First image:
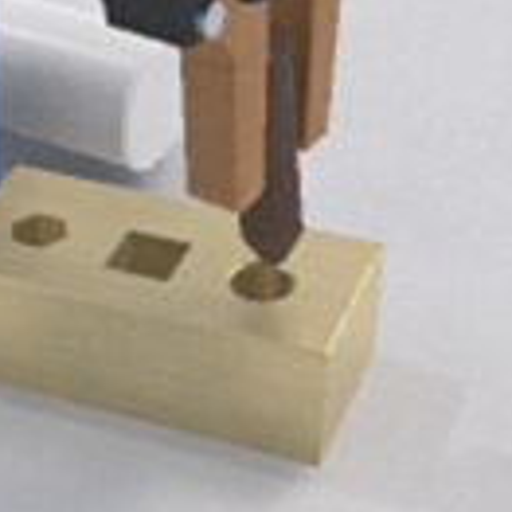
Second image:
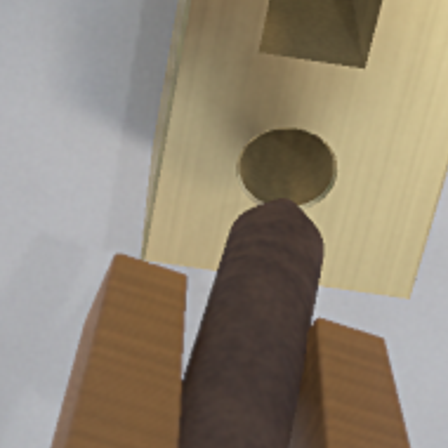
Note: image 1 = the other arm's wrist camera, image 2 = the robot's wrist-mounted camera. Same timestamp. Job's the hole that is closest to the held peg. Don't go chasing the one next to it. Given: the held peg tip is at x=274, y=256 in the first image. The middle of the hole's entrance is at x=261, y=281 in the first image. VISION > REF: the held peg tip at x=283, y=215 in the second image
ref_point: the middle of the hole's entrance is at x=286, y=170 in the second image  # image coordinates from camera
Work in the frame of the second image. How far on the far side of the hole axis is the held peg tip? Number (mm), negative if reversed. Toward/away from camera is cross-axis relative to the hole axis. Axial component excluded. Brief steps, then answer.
The second image: tip at x=283, y=215, hole at x=286, y=170
The first image: tip at x=274, y=256, hole at x=261, y=281
Let g be the gap along the axis, d the offset away from the second image's camera, and s the offset to the right in the second image
s ≈ -0.6 mm
In the second image it looks 4.9 mm out along the axis: 0.57 g + 0.82 d = 4.9
In the first image it looks 4.1 mm out along the axis: 0.8 g - 0.04 d + 0.6 s = 4.1
Solving: g = 5.7 mm, d = 2.0 mm
Answer: 2.0
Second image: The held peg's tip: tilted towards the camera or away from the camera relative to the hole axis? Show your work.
If it were straight, the held peg would be seen about 37° from end-on
It's seen about 33° from end-on
Its back end leans 37 - 33 = 4° towards the camera, so its tip points away from the camera
Answer: away
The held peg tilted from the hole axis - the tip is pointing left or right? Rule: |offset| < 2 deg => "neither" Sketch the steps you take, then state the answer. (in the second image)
Tip at x=283, y=215
30 mm back along its center line: x=238, y=395
If it were straight, that would be at x=295, y=419
The difference has a component of 55.5 px left
At about 11.19 px/mm, that's 55.5 / 11.19 = 5.0 mm
Its back end leans asin(5.0 / 30) = 10° that way, so its tip points right
Answer: right
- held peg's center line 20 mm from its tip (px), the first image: x=265, y=165
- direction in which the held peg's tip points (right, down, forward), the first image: [0.13, 0.67, 0.73]
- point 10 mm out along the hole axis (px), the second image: x=290, y=223
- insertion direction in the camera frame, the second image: [0.02, -0.42, 0.91]
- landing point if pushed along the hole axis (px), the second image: x=282, y=184
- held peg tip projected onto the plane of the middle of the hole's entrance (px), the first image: x=273, y=284
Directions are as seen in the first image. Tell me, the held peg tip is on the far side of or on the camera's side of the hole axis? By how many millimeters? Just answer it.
camera's side, 0.8 mm
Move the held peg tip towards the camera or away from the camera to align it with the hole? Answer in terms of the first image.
away
